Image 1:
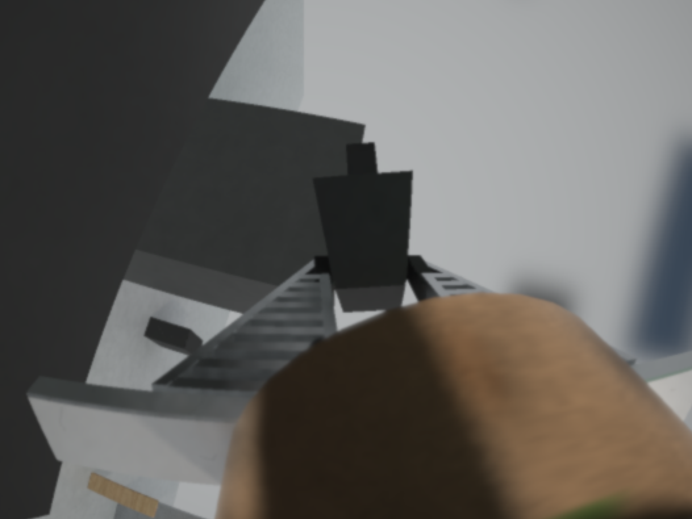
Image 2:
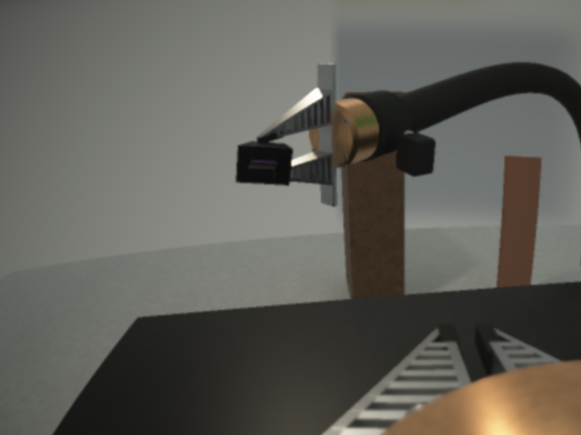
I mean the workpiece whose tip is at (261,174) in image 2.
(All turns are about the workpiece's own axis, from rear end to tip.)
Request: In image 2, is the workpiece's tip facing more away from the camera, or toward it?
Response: toward

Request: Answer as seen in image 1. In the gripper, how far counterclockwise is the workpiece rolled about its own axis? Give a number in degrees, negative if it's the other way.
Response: 9

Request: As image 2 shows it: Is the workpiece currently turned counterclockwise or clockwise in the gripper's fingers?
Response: clockwise

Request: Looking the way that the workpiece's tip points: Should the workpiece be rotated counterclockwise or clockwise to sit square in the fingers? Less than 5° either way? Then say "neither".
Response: clockwise
